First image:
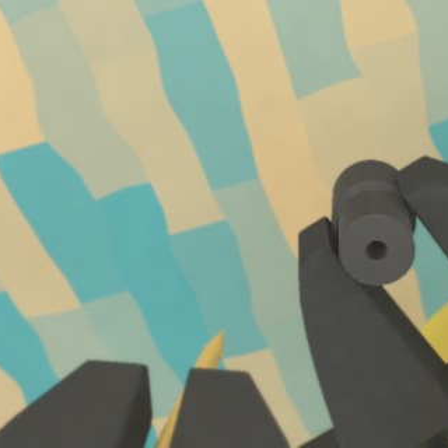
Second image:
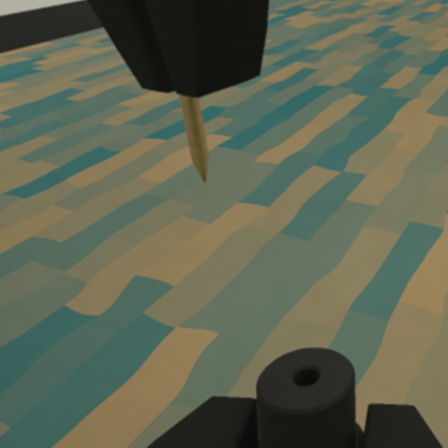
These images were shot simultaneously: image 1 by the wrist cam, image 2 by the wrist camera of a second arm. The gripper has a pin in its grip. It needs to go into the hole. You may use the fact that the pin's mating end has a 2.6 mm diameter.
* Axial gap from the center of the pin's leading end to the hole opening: 23.3 mm

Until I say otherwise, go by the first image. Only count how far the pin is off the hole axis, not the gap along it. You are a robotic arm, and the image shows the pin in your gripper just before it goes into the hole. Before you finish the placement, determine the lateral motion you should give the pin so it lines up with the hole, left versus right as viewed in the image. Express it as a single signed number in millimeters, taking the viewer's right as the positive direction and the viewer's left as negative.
+22.4 mm

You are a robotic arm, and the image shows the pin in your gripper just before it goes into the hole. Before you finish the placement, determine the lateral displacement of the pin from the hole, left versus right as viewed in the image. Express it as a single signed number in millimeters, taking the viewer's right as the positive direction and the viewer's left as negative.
-22.4 mm
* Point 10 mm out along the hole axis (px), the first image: x=380, y=282
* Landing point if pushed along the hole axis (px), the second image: x=214, y=319
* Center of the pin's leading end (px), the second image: x=204, y=182

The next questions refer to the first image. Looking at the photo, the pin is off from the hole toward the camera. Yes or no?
No

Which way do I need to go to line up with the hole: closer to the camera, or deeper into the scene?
Closer to the camera.
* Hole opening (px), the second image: x=306, y=375
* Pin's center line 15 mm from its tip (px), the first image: x=181, y=416
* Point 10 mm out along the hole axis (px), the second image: x=304, y=308
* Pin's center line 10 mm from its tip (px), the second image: x=193, y=119

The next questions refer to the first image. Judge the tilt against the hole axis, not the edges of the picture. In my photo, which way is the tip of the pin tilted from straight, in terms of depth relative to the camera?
Toward the camera
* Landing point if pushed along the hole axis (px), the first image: x=248, y=248
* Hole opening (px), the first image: x=377, y=251
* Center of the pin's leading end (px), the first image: x=223, y=331

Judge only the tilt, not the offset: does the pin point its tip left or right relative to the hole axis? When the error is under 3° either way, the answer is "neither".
Right

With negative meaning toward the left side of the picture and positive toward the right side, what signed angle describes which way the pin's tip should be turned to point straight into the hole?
-8°

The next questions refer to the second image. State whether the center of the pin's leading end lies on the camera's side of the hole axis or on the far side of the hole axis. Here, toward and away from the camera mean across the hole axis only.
Far side

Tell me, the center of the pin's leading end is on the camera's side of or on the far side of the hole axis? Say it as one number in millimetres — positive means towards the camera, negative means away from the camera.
-18.6

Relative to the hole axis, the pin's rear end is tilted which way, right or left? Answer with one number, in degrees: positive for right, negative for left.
-6

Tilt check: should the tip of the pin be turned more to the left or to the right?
left
